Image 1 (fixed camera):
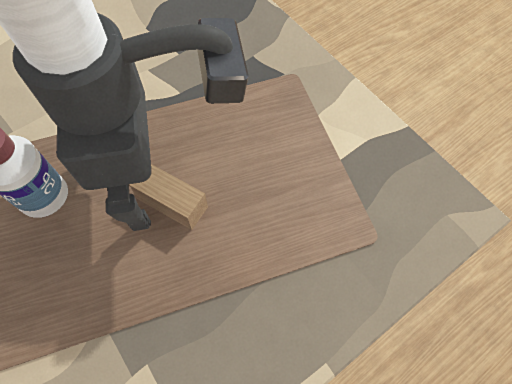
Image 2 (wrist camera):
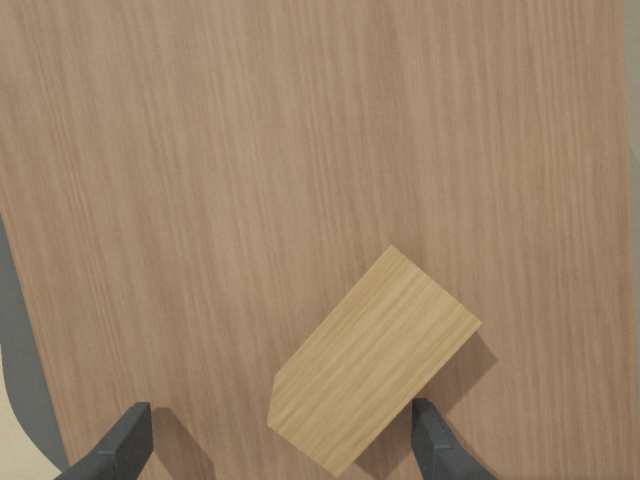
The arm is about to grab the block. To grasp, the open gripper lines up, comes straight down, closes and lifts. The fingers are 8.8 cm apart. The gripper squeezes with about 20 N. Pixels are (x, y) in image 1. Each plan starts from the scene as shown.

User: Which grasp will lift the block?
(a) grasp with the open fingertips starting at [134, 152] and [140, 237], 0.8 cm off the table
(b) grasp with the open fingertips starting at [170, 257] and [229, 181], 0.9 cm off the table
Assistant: (b)

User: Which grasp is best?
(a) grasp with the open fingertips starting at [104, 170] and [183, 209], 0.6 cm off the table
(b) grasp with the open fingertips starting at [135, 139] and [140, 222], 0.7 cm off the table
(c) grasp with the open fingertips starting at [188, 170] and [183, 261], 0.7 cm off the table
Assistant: (c)

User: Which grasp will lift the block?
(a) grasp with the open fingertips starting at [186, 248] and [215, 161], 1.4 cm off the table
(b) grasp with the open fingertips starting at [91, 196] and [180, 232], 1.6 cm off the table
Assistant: (a)

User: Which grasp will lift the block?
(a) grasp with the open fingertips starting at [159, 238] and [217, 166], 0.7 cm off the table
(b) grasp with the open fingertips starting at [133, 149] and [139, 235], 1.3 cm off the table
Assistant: (a)

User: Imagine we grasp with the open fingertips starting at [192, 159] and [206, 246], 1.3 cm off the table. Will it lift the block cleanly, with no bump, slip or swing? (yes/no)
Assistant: no

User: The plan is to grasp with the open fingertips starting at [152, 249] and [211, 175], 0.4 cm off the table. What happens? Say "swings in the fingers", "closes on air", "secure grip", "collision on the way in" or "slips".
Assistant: secure grip

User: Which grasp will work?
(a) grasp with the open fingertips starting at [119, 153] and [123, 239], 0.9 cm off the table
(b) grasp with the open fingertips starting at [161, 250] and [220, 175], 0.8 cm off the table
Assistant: (b)
